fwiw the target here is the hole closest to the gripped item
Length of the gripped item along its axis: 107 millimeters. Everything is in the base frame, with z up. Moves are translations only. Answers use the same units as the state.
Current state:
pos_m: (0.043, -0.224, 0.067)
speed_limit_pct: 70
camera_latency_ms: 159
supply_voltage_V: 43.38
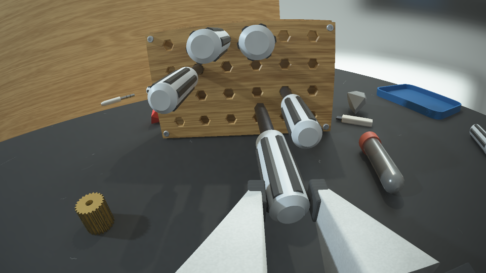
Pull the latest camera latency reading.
159 ms

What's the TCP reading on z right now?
0.067

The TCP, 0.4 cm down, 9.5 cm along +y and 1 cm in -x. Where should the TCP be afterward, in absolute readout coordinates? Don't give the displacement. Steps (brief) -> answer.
Now at (0.043, -0.224, 0.067)
Move by (-0.010, 0.095, -0.004)
x: 0.043 - 0.010 = 0.033
y: -0.224 + 0.095 = -0.129
z: 0.067 - 0.004 = 0.063
So: (0.033, -0.129, 0.063)
